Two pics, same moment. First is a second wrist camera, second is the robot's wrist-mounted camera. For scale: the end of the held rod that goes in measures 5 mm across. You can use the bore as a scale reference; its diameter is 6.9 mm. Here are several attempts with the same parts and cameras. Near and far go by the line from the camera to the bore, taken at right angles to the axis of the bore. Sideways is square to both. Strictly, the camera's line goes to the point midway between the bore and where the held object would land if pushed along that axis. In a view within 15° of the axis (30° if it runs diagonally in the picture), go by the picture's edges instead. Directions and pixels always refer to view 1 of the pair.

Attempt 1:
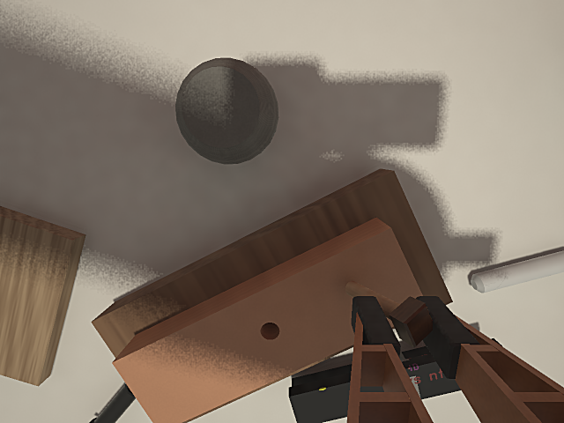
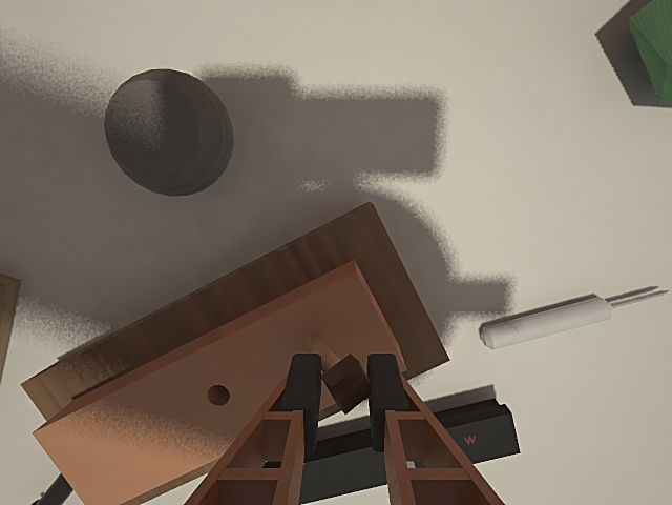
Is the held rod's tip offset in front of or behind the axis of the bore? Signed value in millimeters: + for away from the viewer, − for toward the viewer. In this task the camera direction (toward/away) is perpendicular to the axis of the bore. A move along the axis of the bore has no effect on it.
-13.2
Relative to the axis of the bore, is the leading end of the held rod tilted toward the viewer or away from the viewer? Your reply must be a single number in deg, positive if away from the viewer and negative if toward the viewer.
3
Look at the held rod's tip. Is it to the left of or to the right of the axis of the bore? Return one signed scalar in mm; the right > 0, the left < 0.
30.2
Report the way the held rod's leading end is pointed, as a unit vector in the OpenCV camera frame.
[-0.39, -0.06, 0.92]
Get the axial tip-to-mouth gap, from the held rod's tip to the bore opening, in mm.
1.5 mm

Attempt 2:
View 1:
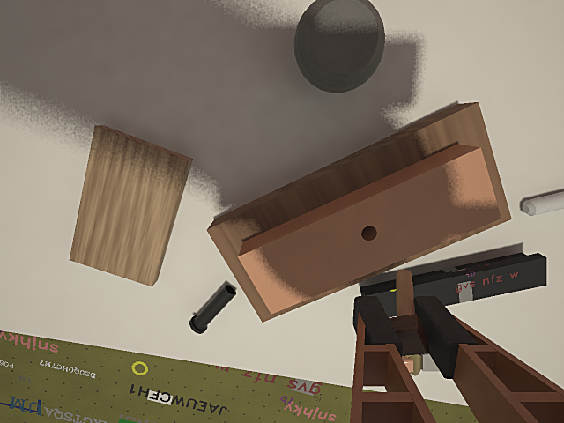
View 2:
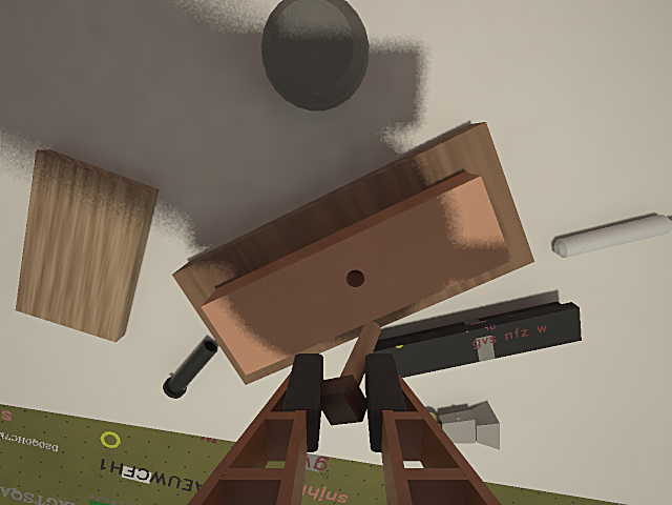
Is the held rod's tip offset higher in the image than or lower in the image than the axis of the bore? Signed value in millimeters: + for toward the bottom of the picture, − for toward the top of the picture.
2.7
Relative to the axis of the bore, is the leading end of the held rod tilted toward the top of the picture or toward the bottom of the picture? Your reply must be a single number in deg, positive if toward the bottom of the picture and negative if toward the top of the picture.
-6
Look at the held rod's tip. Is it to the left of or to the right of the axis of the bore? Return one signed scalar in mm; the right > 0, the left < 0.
3.9
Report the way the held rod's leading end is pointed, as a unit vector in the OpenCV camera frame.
[0.32, -0.37, 0.87]
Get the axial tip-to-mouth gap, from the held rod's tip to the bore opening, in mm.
30.8 mm

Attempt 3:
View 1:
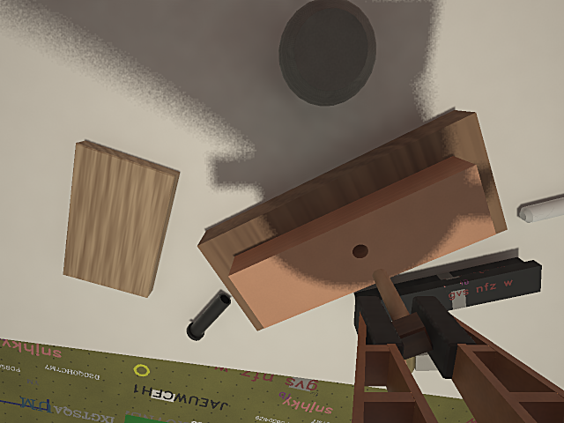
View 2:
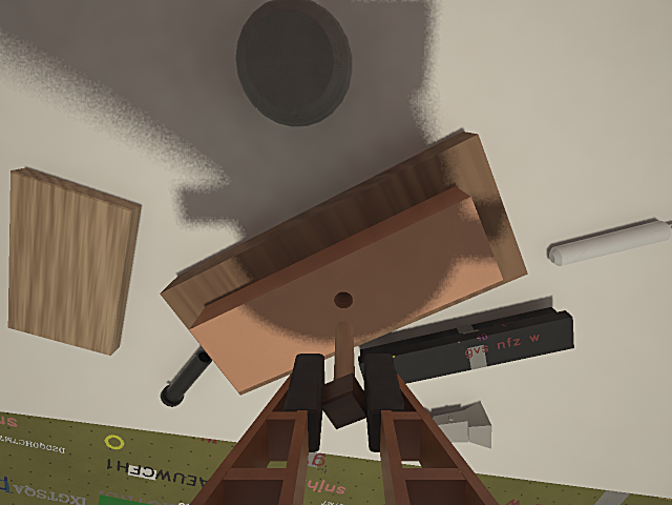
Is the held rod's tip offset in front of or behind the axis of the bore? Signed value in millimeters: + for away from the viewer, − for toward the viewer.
-4.9
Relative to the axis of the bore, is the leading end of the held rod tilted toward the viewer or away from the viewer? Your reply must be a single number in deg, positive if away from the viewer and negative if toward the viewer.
0
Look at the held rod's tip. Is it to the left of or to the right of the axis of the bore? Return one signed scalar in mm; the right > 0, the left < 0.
2.8
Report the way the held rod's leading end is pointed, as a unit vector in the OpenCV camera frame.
[0.00, -0.36, 0.93]
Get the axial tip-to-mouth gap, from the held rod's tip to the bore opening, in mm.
25.5 mm

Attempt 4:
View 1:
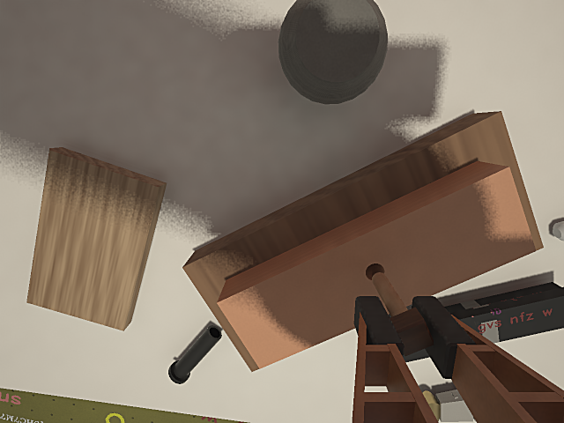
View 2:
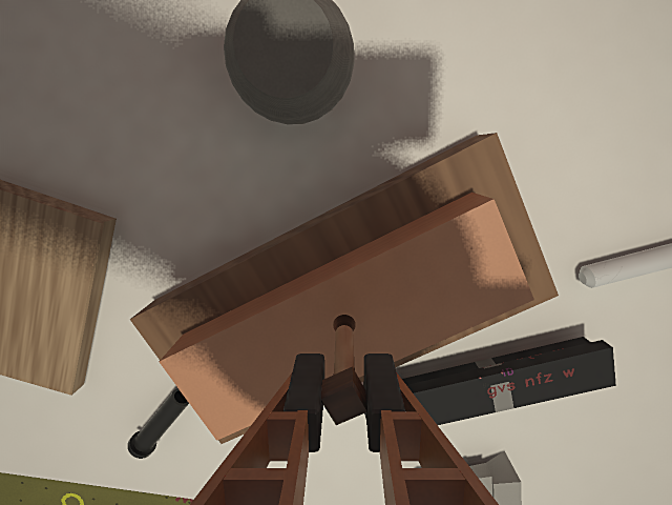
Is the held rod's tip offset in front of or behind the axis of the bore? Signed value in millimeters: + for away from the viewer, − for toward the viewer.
0.0
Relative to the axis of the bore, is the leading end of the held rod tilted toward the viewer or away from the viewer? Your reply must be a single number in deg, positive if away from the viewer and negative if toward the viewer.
0
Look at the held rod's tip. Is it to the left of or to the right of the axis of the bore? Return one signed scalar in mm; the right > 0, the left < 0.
0.0
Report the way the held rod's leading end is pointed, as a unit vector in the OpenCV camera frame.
[0.00, -0.25, 0.97]
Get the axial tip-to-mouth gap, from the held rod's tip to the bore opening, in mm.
4.9 mm
